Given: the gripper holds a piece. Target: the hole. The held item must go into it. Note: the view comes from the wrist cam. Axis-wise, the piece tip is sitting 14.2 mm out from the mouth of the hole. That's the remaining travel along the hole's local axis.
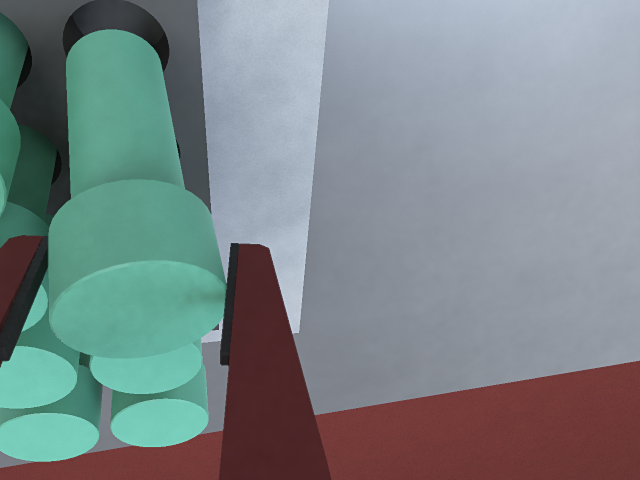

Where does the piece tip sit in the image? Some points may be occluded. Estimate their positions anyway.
(114, 66)
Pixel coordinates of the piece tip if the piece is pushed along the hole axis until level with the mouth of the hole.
(116, 44)
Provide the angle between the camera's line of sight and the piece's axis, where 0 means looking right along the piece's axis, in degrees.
35°
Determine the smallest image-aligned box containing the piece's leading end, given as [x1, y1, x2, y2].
[72, 31, 154, 97]
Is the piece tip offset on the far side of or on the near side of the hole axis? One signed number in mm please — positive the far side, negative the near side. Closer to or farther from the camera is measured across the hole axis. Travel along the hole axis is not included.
-1.2
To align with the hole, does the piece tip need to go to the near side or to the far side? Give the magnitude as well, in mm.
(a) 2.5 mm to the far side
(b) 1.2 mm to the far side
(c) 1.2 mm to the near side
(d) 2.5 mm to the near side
b
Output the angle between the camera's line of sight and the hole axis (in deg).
29°
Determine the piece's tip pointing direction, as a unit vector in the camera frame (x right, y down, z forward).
[-0.27, -0.77, 0.58]
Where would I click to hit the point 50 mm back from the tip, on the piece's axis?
(127, 175)
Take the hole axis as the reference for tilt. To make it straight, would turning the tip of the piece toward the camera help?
No
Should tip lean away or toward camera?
away
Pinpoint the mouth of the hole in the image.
(117, 48)
